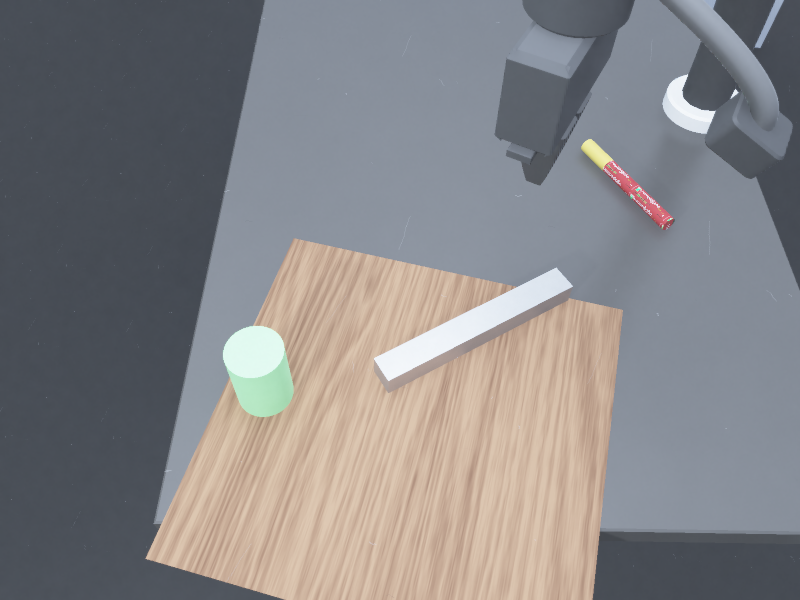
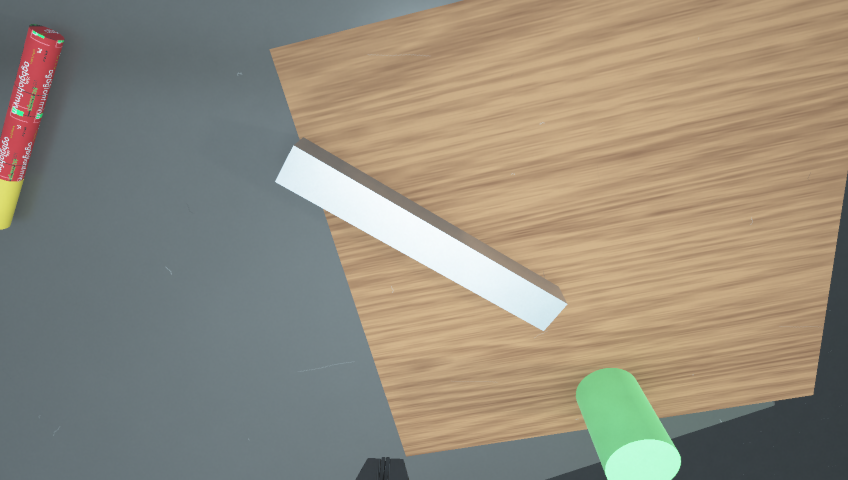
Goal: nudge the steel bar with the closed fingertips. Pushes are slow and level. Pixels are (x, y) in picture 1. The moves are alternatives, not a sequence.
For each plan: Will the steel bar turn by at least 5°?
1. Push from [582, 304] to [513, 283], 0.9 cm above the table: Yes.
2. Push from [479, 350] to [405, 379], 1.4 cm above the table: No.
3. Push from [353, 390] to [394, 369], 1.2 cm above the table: No.
